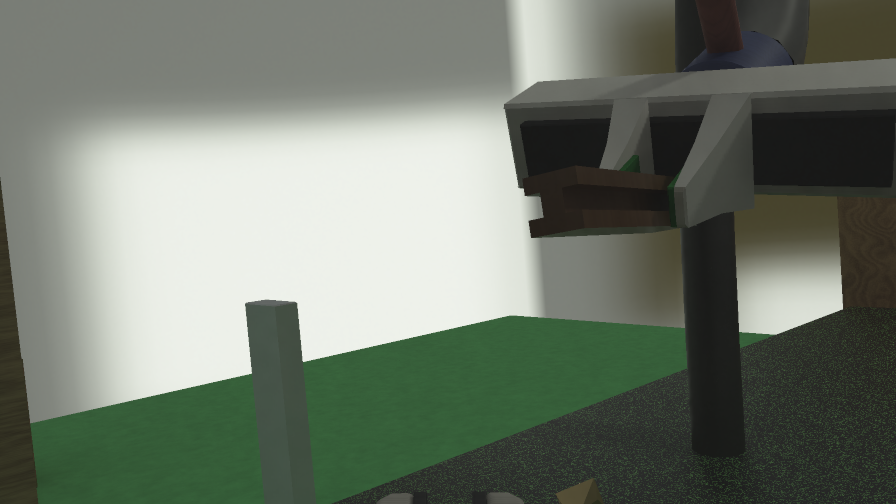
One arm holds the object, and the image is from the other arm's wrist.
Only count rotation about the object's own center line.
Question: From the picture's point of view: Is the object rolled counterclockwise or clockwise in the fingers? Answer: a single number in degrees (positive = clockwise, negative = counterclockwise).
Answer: -13
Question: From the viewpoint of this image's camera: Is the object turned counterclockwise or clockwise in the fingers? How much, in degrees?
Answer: counterclockwise, 13°
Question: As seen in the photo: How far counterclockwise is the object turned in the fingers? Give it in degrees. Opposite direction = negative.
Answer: 13
